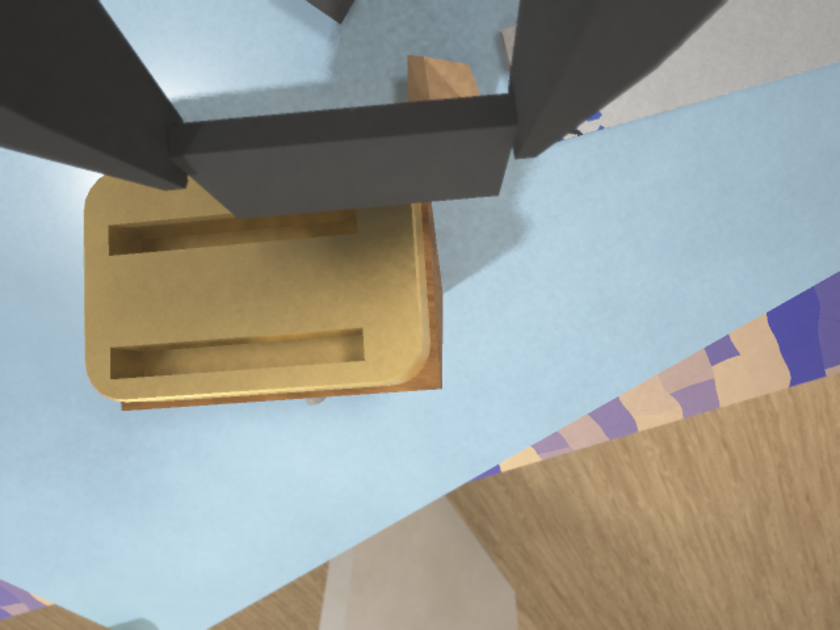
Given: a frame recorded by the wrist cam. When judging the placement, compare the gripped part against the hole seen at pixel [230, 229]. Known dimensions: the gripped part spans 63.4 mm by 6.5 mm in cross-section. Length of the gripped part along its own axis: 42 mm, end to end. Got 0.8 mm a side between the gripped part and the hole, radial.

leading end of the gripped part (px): (367, 194)
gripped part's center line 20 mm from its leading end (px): (356, 166)
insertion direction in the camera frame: [0.10, 0.11, 0.99]
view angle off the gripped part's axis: 18.2°
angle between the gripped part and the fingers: 0.0°
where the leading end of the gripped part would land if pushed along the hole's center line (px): (370, 200)

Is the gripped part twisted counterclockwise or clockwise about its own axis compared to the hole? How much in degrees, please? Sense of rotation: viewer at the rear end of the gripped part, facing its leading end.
0.9° counterclockwise

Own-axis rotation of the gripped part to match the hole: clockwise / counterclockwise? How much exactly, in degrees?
0.9° clockwise

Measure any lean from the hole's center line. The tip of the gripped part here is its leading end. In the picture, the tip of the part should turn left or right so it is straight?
right

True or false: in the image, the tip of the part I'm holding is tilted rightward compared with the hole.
False

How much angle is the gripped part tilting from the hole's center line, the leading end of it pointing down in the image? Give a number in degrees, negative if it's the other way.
0.3

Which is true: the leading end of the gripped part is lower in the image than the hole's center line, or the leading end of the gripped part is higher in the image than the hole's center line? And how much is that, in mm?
6.5 mm higher

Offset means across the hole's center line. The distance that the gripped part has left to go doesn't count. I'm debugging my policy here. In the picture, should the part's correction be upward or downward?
Downward
